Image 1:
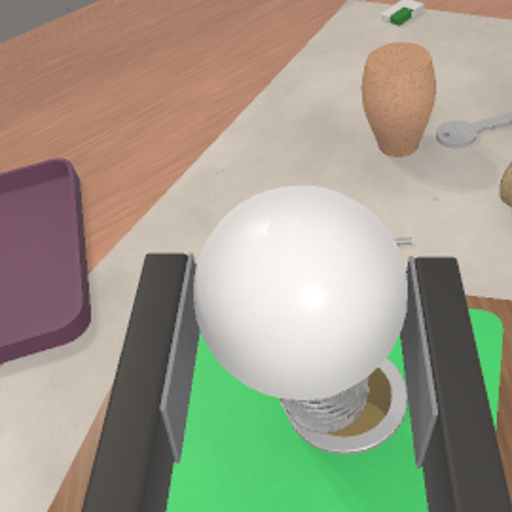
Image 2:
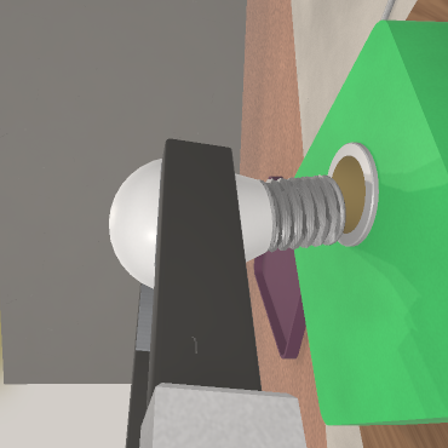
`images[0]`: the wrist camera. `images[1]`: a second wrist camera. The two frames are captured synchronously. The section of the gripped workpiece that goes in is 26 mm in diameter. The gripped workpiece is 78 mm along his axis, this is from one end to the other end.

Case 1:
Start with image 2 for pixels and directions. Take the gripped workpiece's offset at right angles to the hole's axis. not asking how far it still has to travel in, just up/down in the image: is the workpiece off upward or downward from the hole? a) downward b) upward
a

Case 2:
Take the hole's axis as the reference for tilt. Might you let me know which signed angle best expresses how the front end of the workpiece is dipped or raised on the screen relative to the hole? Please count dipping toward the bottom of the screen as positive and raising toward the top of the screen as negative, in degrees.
-6°

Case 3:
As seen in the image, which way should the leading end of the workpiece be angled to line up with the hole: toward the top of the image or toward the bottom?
bottom

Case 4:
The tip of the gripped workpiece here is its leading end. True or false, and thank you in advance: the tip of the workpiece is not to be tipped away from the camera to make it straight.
True

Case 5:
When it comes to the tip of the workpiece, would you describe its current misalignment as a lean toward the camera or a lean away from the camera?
Away

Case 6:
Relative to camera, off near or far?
Far

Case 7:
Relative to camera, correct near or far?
Near

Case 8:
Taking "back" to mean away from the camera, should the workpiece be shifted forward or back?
forward
